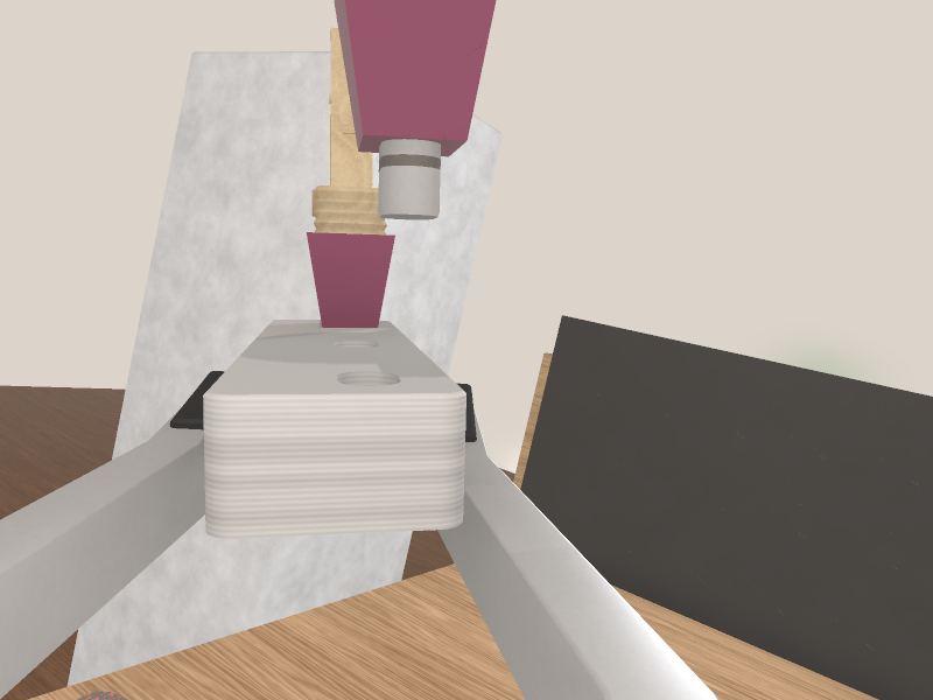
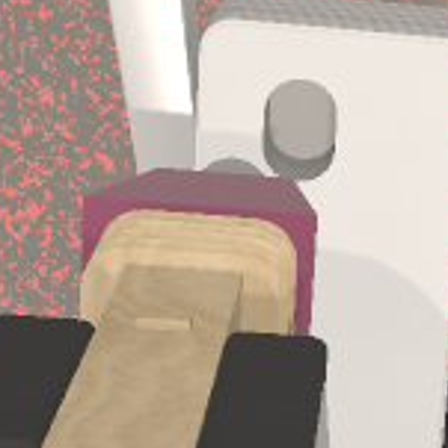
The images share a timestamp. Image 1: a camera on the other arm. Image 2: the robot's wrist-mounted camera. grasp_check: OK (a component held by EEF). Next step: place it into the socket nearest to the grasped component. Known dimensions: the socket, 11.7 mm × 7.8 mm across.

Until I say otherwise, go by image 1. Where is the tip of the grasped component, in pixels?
[408, 217]

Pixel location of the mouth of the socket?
[368, 378]

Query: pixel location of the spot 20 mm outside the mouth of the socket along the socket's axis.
[369, 218]

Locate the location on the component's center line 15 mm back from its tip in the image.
[410, 96]

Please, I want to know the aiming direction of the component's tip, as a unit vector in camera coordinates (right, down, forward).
[-0.03, 0.99, 0.13]

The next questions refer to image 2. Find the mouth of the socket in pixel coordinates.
[299, 131]

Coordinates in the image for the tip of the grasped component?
[232, 210]

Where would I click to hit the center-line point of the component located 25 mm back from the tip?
[202, 302]

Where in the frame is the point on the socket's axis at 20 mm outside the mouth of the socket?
[285, 186]

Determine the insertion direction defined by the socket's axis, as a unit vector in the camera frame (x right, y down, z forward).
[-0.06, -0.36, 0.93]

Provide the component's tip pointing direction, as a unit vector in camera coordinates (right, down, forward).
[-0.06, -0.36, 0.93]

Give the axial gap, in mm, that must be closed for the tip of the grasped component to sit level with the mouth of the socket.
20.5 mm

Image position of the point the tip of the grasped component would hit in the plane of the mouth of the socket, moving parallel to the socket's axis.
[251, 151]

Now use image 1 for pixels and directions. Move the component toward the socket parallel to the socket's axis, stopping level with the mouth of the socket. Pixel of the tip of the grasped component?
[405, 374]

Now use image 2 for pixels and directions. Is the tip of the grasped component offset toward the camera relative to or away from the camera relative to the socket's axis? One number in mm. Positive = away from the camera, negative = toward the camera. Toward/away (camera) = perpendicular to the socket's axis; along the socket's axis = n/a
3.8

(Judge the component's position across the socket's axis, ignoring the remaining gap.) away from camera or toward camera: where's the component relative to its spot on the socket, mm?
away from camera, 3.8 mm
